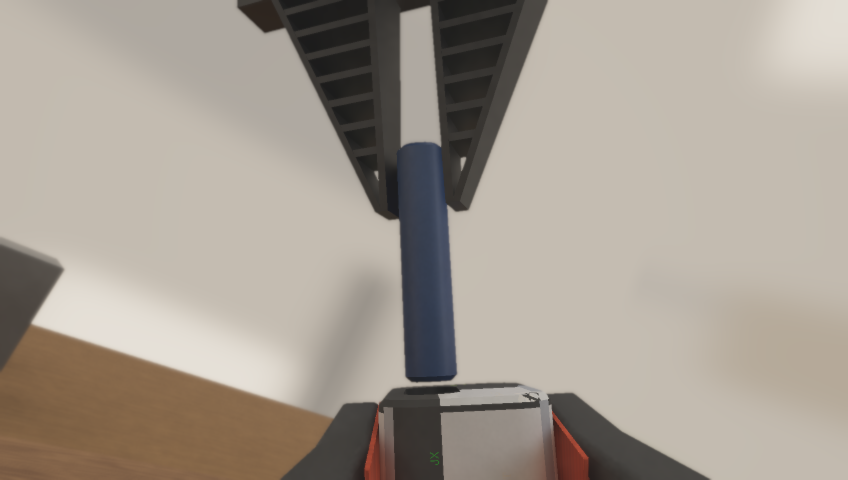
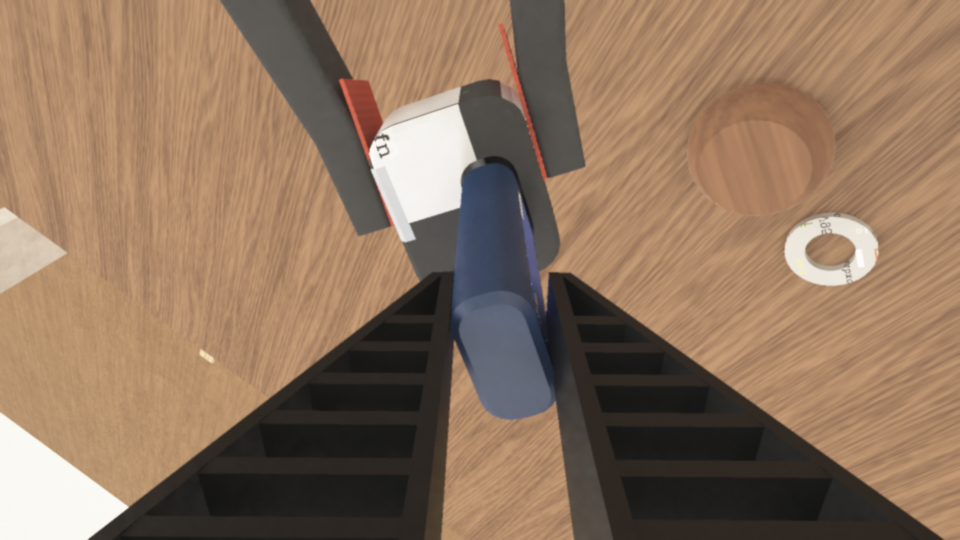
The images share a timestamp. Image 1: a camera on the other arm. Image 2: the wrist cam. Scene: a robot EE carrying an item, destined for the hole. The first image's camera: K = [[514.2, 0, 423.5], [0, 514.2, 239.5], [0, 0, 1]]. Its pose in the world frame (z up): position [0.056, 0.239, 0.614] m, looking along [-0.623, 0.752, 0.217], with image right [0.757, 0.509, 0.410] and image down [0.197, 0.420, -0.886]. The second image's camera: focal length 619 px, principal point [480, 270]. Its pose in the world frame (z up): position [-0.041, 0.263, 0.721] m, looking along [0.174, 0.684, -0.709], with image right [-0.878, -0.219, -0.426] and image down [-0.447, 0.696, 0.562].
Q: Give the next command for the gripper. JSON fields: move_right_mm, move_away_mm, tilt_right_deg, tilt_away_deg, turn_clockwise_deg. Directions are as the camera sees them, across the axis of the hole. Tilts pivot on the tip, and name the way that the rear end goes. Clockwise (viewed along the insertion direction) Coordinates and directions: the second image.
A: {"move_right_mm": 0.0, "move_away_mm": 0.0, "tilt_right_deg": 0, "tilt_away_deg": 0, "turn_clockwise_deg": 0}
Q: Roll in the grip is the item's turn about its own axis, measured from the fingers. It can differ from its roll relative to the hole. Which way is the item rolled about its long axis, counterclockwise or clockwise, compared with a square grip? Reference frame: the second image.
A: counterclockwise
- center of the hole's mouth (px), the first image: [431, 390]
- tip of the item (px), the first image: [430, 379]
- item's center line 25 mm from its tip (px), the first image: [426, 278]
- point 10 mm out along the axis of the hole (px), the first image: [429, 348]
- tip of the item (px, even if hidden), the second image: [498, 210]
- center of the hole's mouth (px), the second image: [497, 206]
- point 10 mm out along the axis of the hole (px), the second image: [498, 224]
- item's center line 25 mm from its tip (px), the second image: [500, 261]
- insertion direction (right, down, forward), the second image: [0.01, -0.47, 0.88]
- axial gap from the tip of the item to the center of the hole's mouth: 2 mm
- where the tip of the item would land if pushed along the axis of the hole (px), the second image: [497, 206]
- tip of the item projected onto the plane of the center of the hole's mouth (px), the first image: [431, 390]
